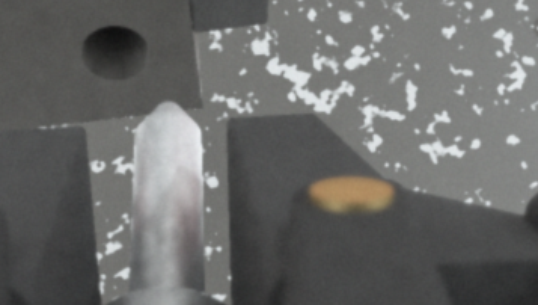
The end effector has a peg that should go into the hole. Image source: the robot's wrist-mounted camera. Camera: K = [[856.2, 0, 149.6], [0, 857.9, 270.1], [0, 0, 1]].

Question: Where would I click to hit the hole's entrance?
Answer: (115, 53)
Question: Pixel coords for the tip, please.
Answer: (168, 109)
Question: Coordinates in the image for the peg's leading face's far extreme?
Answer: (168, 118)
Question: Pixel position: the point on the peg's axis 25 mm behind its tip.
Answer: (166, 296)
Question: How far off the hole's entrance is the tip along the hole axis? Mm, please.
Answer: 9 mm
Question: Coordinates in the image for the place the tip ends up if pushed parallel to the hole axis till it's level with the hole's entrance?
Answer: (166, 57)
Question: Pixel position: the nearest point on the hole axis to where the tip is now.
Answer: (114, 106)
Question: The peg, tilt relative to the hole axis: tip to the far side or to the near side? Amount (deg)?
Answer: 0°
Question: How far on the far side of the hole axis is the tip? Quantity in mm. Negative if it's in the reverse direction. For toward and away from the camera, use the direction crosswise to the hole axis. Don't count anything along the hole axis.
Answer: 1
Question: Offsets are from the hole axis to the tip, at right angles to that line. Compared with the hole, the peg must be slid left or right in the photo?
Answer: Left
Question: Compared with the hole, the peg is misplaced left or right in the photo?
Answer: Right
